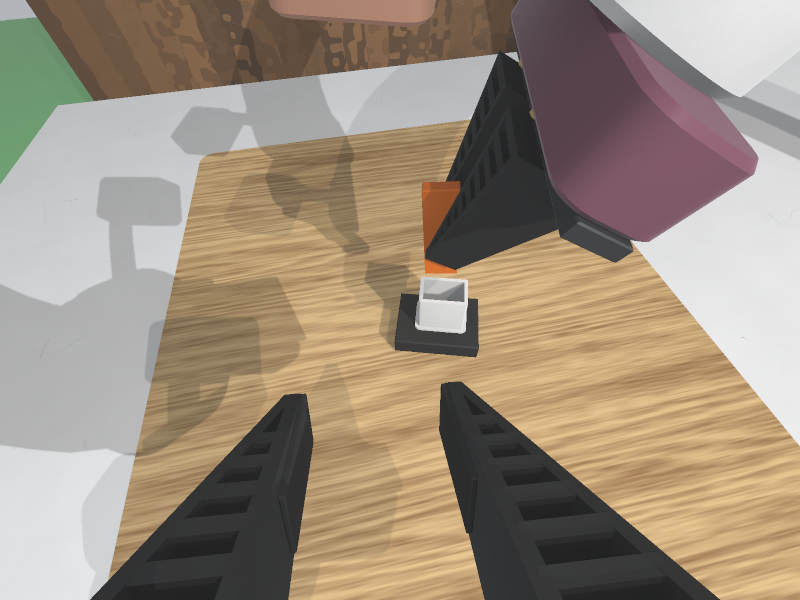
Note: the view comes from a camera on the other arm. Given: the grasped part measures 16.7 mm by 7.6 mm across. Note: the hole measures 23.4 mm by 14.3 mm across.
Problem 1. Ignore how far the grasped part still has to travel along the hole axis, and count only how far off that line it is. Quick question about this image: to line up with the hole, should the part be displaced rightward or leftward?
It should be displaced rightward.

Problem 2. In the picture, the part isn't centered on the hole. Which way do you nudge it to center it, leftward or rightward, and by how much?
Rightward, 2.8 mm

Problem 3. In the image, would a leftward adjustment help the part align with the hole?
No

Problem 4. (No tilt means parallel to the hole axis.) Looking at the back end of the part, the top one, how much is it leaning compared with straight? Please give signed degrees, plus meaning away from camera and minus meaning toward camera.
+5°

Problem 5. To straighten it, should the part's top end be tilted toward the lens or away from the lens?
Toward the lens, 5 degrees.

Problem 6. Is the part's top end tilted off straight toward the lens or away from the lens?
Away from the lens, 5 degrees.

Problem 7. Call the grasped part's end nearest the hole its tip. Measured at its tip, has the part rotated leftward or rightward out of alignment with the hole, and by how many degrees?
Rightward, 4°

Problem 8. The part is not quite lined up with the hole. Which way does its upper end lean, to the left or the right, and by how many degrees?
To the left, 4°
